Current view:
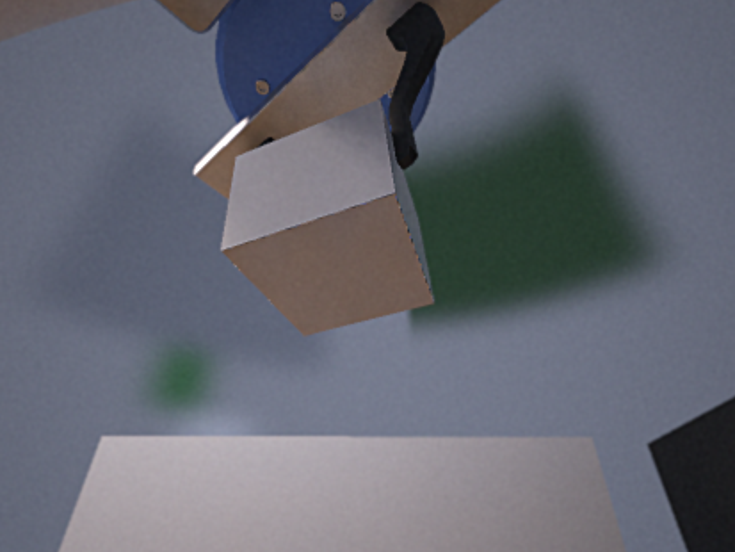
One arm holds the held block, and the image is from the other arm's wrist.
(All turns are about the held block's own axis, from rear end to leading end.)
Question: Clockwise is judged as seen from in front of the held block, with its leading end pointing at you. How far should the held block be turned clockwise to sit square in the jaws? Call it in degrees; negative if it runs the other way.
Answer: -18
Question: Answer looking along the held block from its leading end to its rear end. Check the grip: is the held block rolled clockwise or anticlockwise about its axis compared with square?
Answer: clockwise
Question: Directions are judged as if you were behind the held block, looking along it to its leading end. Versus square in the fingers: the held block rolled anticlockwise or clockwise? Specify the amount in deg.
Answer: anticlockwise, 18°
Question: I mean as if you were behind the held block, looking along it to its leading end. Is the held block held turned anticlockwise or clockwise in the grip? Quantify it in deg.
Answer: anticlockwise, 18°
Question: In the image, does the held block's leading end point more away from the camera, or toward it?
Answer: toward
